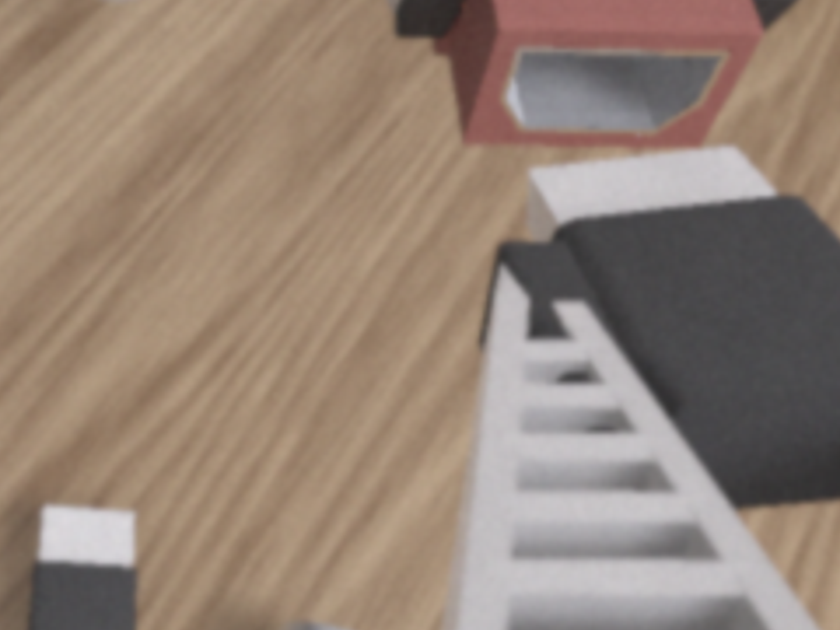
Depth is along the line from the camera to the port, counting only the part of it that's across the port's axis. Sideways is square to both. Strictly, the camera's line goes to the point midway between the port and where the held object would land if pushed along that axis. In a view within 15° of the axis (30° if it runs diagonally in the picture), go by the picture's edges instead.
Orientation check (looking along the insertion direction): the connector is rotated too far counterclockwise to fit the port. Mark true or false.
True
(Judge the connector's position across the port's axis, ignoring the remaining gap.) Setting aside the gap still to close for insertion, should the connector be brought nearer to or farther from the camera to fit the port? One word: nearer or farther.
nearer
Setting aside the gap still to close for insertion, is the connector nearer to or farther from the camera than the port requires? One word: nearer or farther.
farther
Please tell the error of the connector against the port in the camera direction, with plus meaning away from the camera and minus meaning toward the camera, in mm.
+4.1 mm
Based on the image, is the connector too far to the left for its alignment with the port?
Yes
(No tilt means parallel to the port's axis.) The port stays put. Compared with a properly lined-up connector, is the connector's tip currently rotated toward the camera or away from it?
The tip is rotated 19° away from the camera.
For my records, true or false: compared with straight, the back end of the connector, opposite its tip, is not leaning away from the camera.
True
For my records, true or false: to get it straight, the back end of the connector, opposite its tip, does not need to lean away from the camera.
False
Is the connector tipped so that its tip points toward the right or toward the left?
Its tip points toward the left.
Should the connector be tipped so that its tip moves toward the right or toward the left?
Its tip should move toward the right.
